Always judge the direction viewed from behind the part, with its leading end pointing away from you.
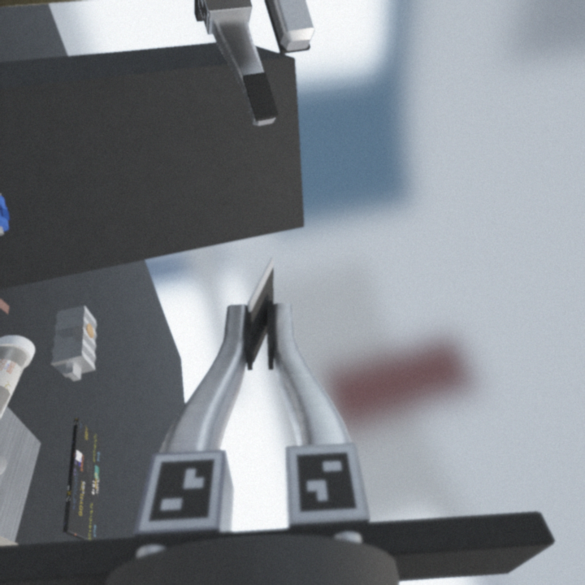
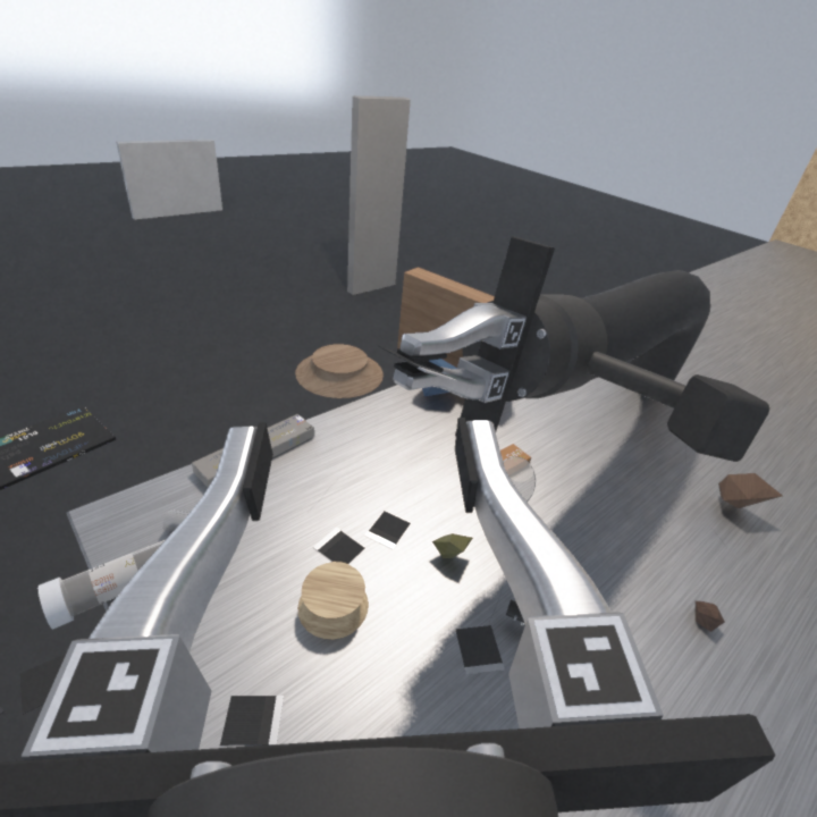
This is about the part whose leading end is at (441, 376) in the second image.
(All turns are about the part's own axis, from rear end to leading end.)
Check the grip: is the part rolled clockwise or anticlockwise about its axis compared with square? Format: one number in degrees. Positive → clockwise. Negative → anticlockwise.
-17
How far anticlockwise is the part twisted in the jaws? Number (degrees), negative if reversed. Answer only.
17
